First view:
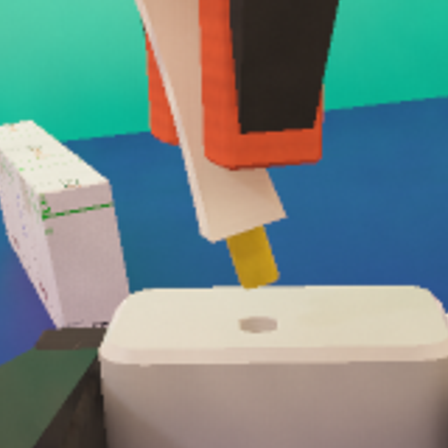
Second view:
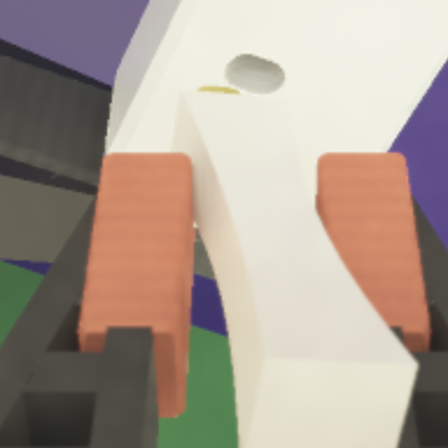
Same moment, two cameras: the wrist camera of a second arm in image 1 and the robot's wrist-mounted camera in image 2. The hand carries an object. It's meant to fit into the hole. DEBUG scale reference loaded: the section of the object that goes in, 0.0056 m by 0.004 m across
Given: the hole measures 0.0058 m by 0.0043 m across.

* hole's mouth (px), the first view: [258, 324]
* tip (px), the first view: [260, 282]
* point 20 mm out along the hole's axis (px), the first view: [254, 140]
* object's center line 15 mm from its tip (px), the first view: [215, 143]
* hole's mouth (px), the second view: [255, 75]
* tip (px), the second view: [215, 105]
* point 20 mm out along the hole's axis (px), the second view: [255, 225]
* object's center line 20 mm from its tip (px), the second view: [256, 216]
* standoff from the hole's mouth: 5.9 mm
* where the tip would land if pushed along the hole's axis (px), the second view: [217, 65]
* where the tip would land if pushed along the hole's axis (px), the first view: [261, 334]
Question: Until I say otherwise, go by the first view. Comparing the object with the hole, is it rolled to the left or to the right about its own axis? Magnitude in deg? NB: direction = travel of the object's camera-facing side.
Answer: 12° right
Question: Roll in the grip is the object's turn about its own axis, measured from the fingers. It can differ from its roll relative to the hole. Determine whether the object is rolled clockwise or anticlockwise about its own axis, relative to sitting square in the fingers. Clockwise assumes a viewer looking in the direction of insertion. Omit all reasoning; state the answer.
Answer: clockwise
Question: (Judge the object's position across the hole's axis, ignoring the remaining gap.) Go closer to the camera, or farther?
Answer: Farther.
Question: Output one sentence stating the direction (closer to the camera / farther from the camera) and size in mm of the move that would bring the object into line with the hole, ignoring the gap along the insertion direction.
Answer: Move it 3.8 mm farther from the camera.
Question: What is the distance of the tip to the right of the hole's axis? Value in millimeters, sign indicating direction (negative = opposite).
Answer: 0.3
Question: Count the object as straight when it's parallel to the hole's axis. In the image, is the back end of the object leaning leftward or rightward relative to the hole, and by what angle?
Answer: Leftward, 16°
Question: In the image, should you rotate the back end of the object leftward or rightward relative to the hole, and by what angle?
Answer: Rightward, 16°
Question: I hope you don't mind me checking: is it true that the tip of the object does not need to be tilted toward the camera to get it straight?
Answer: Yes
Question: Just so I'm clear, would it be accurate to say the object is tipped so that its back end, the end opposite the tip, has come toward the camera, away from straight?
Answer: No
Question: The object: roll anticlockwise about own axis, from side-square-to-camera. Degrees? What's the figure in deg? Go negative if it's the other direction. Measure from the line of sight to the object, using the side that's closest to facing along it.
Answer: 7
